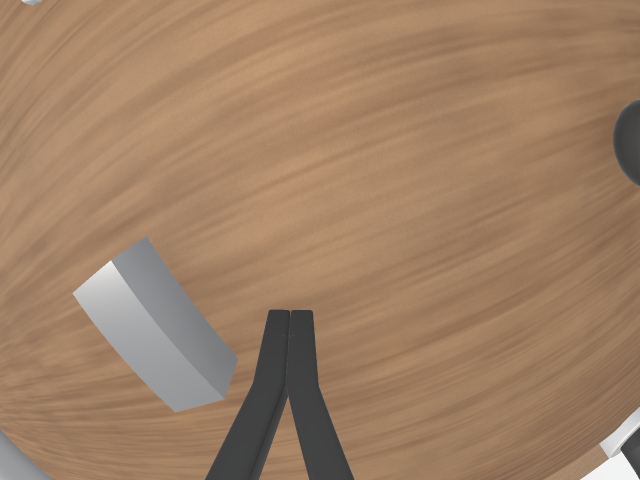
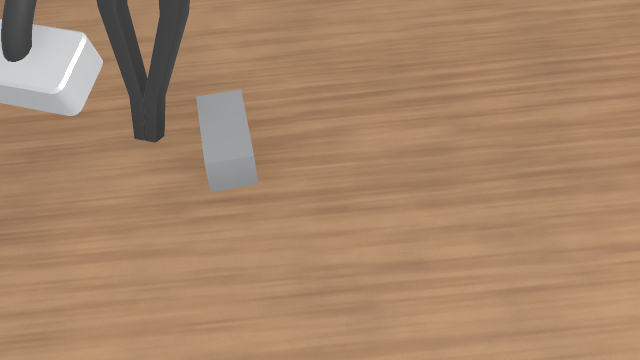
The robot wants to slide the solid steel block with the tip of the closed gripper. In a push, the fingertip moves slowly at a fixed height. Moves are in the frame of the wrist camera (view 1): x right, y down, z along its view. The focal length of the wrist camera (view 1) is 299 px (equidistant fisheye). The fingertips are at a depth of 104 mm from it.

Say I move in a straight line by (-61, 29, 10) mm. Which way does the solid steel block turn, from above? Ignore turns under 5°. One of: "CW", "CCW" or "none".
CW
